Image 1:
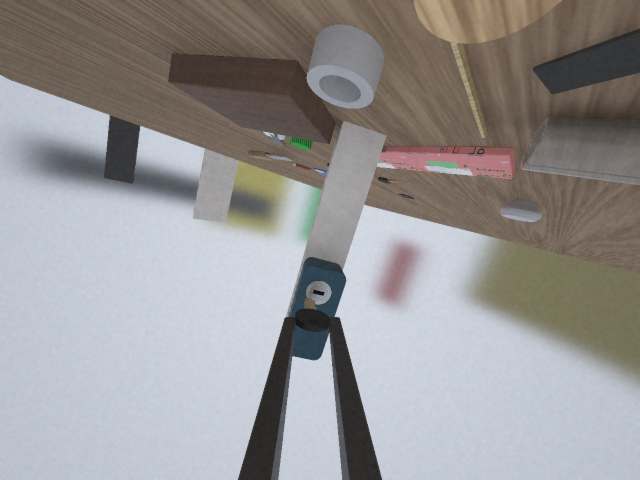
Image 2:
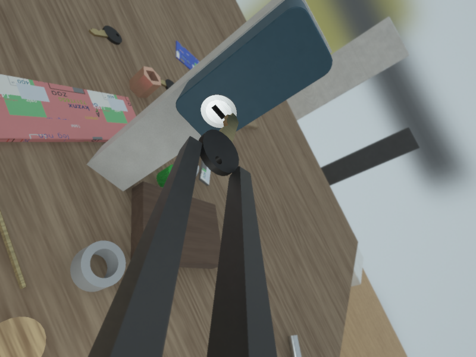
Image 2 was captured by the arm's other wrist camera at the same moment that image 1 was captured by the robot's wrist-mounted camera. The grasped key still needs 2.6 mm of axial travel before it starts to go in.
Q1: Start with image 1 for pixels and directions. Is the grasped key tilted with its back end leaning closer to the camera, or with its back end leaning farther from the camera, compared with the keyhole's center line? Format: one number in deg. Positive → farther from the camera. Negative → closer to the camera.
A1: -5.7
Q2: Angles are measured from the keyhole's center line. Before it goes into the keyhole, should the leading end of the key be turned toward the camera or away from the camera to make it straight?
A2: toward
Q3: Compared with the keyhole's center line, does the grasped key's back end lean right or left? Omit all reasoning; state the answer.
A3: right
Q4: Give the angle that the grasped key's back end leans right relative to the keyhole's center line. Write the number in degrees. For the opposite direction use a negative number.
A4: +2.1
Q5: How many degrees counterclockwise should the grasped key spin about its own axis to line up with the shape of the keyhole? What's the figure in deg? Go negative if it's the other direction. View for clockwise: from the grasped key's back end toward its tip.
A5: -5.4
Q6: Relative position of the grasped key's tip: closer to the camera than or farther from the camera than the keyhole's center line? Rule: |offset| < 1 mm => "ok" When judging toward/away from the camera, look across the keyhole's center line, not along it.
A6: farther
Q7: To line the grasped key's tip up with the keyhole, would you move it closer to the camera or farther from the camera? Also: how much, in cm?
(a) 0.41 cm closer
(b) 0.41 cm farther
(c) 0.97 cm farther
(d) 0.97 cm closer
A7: a
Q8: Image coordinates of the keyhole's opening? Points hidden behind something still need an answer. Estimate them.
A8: [318, 292]
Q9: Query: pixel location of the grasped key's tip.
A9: [310, 299]
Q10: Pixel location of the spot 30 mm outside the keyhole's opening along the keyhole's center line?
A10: [320, 313]
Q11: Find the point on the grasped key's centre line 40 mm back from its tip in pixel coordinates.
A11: [312, 326]
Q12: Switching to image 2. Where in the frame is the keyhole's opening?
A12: [218, 112]
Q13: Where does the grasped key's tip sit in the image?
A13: [232, 115]
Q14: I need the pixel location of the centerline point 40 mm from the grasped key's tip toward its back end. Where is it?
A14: [215, 164]
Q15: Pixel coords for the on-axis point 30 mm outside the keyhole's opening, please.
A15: [209, 142]
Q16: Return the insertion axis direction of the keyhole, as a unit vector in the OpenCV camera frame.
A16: [0.10, -0.66, 0.74]
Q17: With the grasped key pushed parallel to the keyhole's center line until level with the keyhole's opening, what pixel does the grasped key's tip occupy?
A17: [233, 113]
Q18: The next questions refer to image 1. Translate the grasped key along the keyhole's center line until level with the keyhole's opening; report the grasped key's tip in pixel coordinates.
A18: [310, 298]
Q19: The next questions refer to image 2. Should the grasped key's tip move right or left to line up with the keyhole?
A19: left
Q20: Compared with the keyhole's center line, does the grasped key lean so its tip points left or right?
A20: right
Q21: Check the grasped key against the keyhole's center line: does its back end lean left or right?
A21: left
